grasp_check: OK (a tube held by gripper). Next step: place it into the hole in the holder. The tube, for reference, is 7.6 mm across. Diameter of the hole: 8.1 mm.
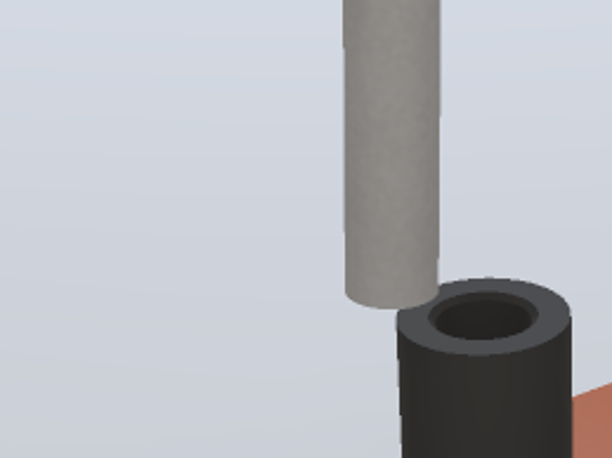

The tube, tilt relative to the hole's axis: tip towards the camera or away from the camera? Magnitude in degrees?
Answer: 1° towards
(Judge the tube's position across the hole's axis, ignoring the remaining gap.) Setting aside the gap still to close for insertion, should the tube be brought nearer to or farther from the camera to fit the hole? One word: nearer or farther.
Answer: farther
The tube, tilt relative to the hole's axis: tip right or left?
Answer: Left
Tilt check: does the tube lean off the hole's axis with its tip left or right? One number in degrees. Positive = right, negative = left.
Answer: -2
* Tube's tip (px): (391, 289)
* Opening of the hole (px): (483, 315)
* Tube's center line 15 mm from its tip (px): (391, 117)
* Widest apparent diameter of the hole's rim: 97 px
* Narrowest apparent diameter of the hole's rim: 43 px
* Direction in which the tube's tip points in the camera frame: [0.03, 0.87, 0.49]
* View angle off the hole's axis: 64°
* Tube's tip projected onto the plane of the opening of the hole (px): (394, 357)
